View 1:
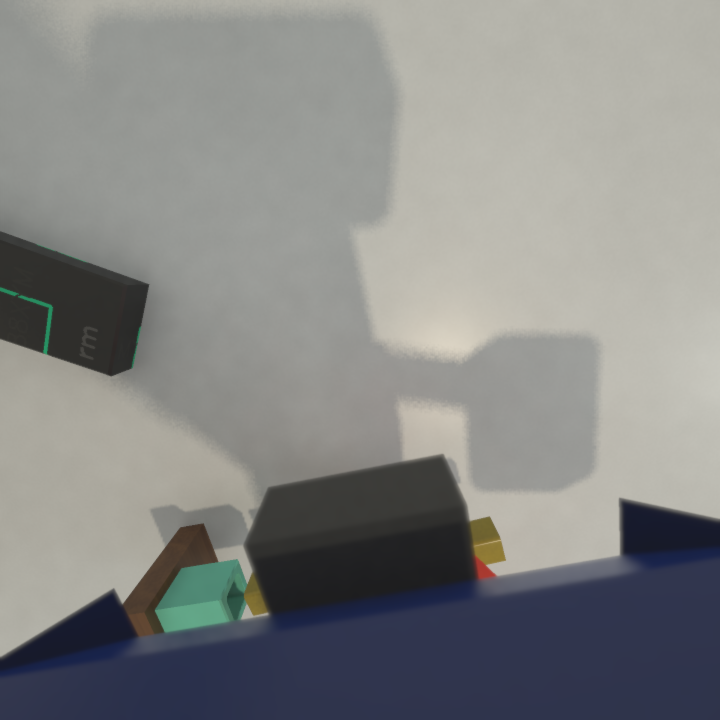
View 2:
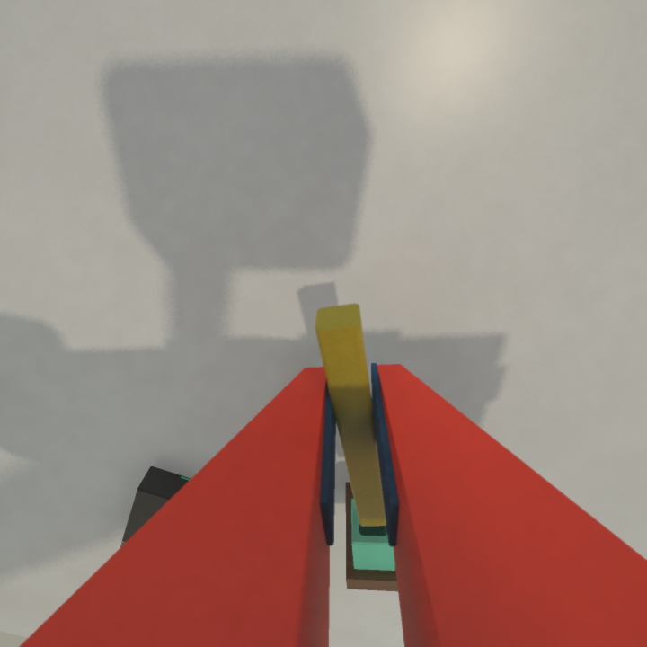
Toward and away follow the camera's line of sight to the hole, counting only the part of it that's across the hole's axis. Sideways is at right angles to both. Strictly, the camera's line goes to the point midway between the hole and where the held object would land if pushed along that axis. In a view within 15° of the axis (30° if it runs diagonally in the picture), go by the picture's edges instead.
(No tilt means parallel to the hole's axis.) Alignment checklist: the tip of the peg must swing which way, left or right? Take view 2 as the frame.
left

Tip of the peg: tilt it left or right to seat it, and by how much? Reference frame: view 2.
Left by 5°

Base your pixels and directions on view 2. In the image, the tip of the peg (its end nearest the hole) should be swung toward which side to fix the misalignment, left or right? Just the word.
left
